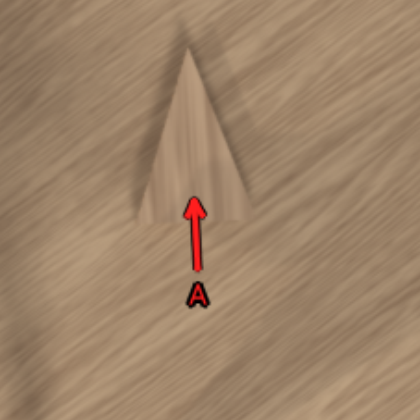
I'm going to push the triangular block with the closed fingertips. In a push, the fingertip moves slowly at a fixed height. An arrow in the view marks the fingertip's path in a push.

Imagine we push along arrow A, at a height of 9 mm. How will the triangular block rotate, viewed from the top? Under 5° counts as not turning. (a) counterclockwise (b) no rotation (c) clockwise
b
